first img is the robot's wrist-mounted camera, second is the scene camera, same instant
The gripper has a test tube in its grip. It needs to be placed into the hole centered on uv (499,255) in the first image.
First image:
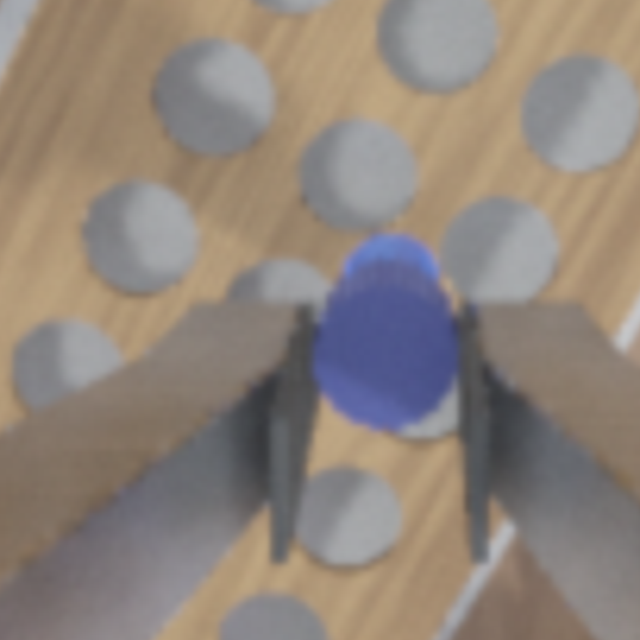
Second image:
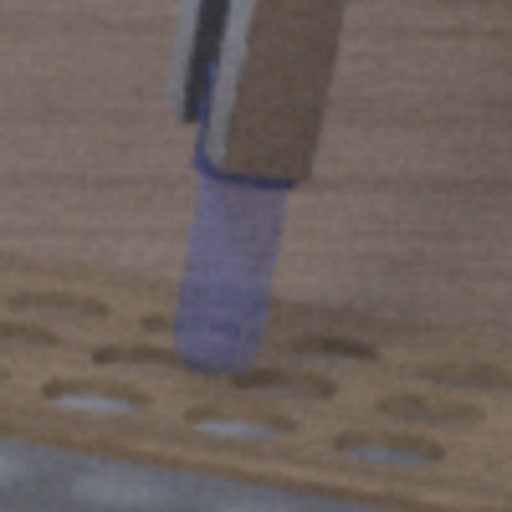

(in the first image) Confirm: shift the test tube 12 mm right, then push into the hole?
No. Tilt the test tube's rear end 5 deg farther from the camera, pivoting on its tip. Then make that move, and slide it straight in.
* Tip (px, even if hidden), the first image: x=391, y=272
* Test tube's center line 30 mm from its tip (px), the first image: x=387, y=340
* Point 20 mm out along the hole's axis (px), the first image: x=508, y=313
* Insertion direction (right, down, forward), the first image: [0.00, -0.22, 0.98]
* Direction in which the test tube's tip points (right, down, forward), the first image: [0.00, -0.13, 0.99]
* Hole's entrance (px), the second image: x=239, y=420
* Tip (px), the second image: x=210, y=374
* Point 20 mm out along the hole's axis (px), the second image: x=254, y=252
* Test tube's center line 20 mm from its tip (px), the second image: x=240, y=210
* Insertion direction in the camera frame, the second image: [-0.05, 0.97, 0.24]
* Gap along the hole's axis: 2 mm
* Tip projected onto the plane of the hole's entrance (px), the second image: x=209, y=391
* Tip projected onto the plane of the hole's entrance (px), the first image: x=392, y=267
